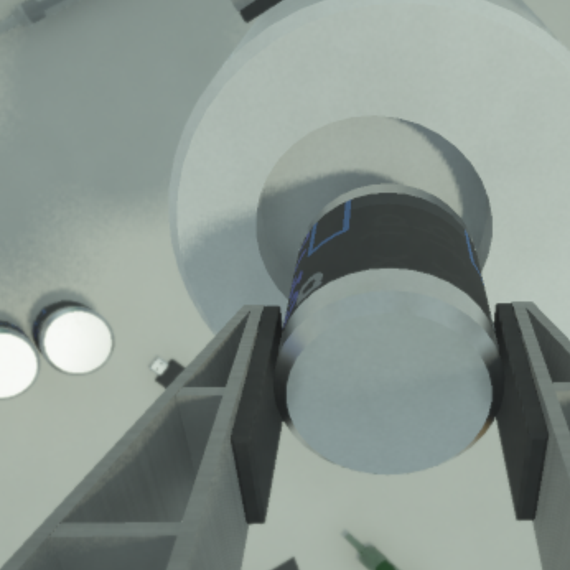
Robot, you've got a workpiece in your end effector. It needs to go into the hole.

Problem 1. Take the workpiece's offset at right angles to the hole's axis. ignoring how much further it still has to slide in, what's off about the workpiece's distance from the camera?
it's too far

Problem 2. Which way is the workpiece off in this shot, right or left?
It's off to the right.

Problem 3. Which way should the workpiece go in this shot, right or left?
It should go left.

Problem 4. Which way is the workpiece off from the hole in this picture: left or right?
right
